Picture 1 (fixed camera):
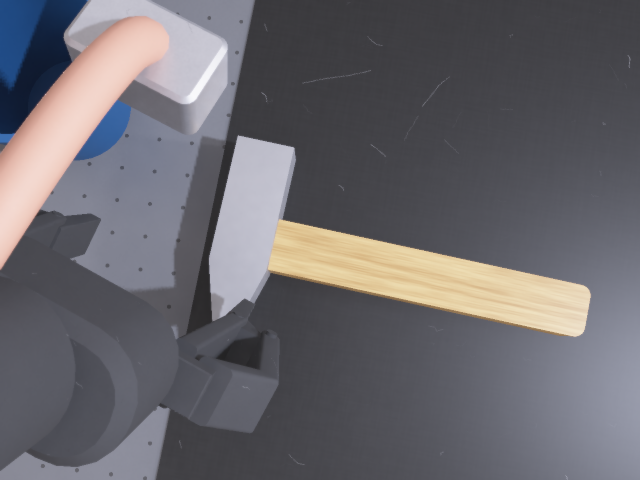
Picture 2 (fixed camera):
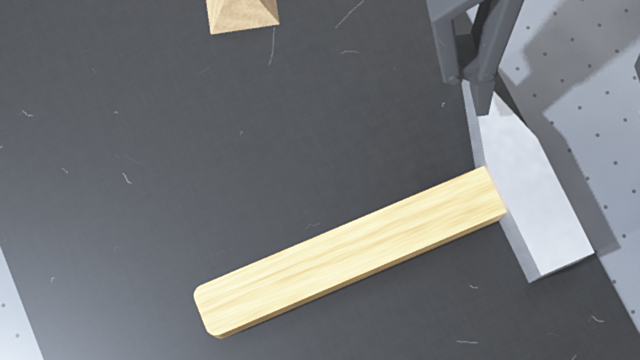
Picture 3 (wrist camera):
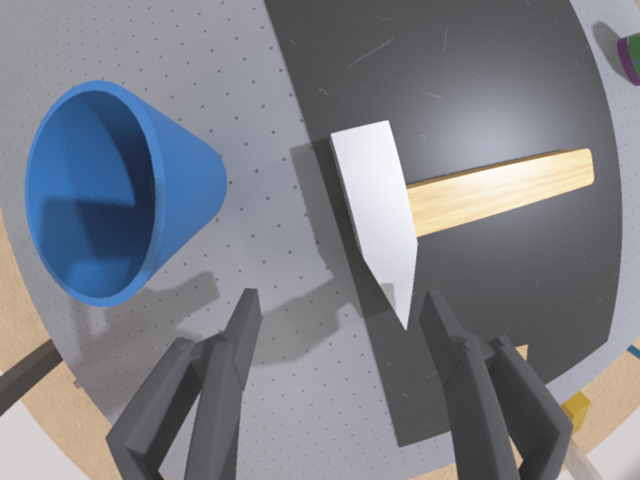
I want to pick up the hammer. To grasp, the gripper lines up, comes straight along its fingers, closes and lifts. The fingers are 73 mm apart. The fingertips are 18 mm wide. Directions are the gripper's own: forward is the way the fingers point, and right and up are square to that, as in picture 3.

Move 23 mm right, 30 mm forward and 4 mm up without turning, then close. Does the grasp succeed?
Yes.
